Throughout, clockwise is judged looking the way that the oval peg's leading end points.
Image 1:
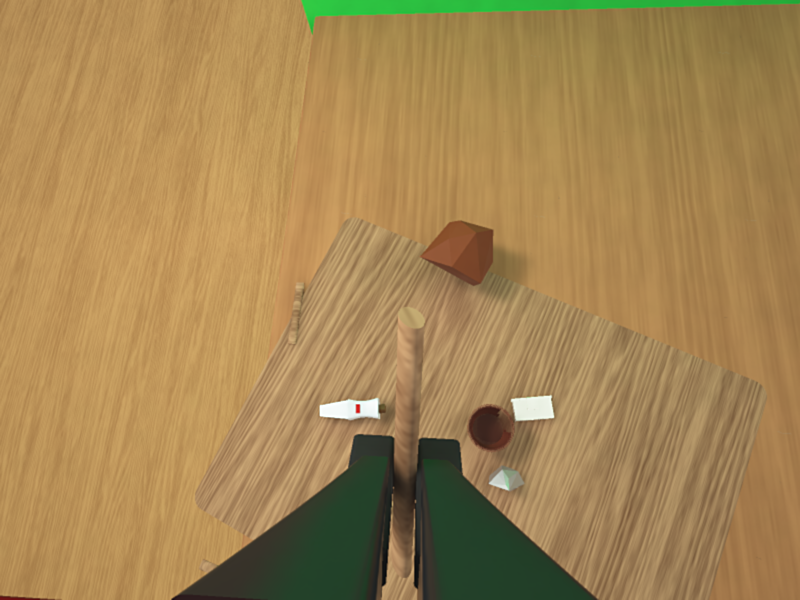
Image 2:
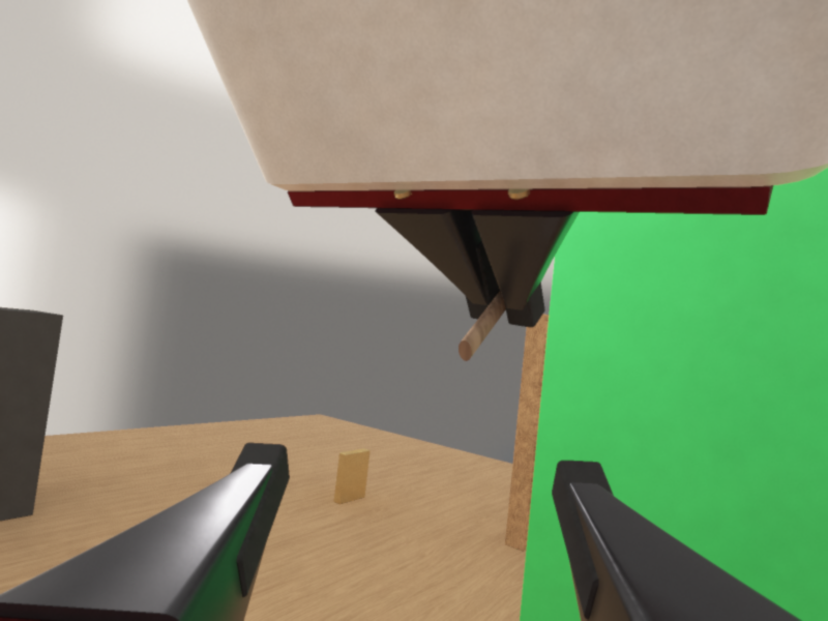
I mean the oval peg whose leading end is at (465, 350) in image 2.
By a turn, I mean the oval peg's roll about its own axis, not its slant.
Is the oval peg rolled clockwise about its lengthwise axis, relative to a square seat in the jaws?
No
